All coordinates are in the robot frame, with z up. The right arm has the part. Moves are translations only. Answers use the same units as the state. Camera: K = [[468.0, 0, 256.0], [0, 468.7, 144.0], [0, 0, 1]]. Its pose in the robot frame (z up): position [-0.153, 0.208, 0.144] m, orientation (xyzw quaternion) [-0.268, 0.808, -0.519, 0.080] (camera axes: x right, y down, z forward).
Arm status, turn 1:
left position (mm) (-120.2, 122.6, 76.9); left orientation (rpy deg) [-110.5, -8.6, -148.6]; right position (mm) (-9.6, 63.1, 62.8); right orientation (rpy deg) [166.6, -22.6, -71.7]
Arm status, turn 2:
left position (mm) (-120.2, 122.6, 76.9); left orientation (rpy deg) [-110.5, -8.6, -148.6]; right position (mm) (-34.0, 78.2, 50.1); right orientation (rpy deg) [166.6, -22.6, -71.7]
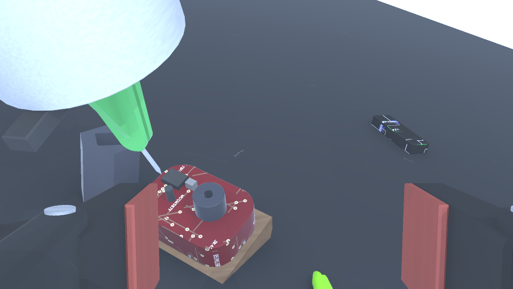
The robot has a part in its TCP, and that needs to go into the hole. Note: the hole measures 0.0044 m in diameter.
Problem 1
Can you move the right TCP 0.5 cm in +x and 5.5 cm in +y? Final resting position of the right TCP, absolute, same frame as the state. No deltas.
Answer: (-29.0, 133.2, 50.1)
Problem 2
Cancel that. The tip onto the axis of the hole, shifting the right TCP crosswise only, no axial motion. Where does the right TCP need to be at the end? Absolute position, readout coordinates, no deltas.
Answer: (-55.7, 74.1, 51.7)
